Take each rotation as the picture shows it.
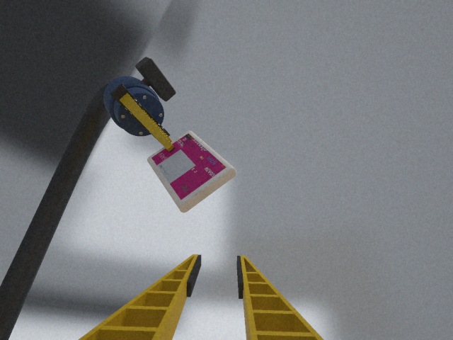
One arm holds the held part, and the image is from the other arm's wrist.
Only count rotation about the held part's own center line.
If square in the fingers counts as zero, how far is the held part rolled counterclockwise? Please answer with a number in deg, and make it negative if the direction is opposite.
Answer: -11

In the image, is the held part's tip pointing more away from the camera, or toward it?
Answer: toward
